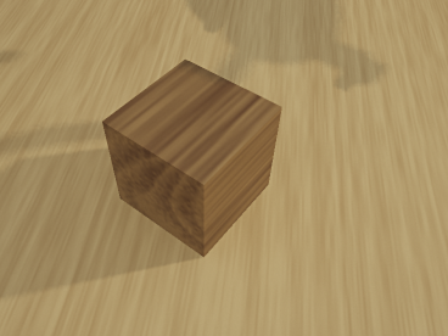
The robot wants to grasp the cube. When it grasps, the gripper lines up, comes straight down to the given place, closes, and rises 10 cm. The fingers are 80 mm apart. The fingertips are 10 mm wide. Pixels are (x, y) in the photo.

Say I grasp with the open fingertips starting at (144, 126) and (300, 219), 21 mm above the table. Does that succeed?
Yes.
